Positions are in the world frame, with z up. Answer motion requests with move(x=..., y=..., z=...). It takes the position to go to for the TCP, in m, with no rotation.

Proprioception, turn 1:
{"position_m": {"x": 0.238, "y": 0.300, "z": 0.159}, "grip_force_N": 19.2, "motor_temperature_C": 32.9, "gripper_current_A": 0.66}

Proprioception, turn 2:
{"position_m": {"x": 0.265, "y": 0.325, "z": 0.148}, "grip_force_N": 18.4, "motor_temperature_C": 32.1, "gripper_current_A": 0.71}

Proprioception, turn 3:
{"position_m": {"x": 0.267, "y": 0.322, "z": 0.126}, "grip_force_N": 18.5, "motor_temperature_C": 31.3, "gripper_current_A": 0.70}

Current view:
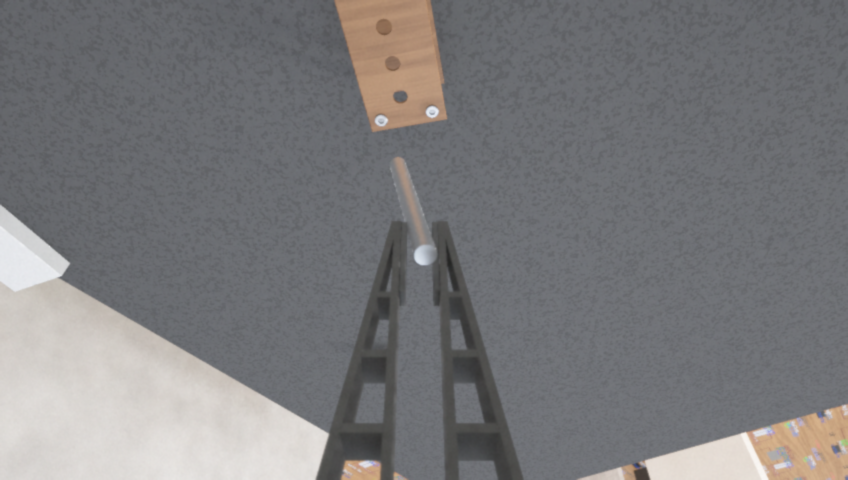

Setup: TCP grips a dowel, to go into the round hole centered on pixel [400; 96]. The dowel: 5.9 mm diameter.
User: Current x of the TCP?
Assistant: 0.267
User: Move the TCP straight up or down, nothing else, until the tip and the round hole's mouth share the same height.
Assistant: move(x=0.267, y=0.322, z=0.086)
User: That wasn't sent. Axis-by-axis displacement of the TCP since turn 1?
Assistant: {"x": 0.029, "y": 0.022, "z": -0.033}
